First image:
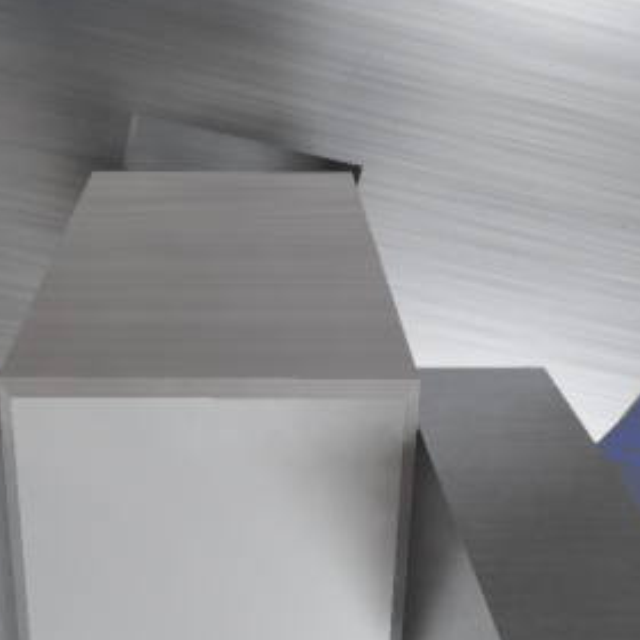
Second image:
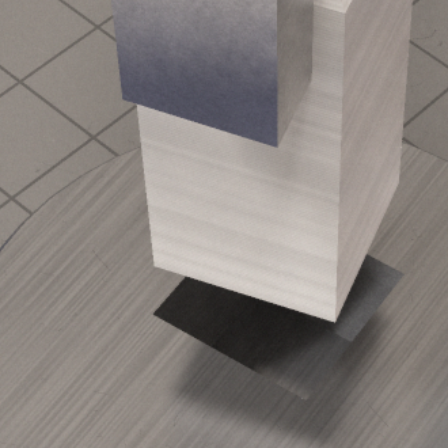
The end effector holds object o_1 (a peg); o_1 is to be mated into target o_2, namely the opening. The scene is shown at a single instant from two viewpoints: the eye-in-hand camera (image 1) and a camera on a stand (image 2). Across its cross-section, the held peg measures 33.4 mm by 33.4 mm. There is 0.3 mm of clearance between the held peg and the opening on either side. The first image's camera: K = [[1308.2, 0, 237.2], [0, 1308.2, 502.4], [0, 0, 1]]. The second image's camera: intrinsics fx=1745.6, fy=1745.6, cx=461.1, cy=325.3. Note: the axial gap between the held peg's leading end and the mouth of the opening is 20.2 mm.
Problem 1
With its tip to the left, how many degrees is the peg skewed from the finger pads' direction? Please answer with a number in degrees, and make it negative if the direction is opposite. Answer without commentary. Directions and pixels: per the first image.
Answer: -1

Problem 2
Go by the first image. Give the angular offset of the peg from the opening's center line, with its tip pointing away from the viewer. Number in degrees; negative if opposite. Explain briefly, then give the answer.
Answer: Tip at [222, 293]
50 mm back along its center line: [215, 444]
If it were straight, that would be at [221, 441]
The difference has a component of 3.9 px away from the viewer
At about 9.07 px/mm, that's 3.9 / 9.07 = 0.4 mm
Its tail end leans asin(0.4 / 50) = 0° that way
So: 0

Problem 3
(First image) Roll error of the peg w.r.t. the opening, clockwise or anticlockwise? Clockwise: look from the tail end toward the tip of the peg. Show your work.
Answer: Across its tip, its midline runs from [108, 293] to [337, 294]
Matched to the opening, that would run from [110, 269] to [333, 318]
So it's rolled about 13° anticlockwise
So: anticlockwise

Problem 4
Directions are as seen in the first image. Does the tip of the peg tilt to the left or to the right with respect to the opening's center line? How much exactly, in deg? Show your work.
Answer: Tip at [222, 293]
50 mm back along its center line: [215, 444]
If it were straight, that would be at [221, 441]
The difference has a component of 6.3 px to the left
At about 9.88 px/mm, that's 6.3 / 9.88 = 0.6 mm
Its tail end leans asin(0.6 / 50) = 1° that way, so its tip points to the right
So: right, 1°

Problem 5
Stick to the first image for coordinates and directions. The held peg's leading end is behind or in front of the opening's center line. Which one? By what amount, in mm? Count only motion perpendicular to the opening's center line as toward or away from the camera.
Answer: behind, 0.1 mm

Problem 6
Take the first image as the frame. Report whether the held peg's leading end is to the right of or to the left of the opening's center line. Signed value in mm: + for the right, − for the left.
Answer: -0.1
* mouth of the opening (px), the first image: [223, 252]
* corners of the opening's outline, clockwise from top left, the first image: [132, 113], [363, 166], [305, 380], [91, 335]
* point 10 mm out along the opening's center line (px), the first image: [223, 271]
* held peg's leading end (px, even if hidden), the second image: [279, 227]
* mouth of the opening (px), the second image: [280, 293]
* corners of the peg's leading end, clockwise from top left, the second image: [231, 142], [390, 190], [330, 319], [163, 267]
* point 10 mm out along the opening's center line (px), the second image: [280, 262]
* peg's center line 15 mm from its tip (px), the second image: [278, 173]
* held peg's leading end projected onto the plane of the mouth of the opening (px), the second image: [279, 293]
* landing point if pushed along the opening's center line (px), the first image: [222, 253]
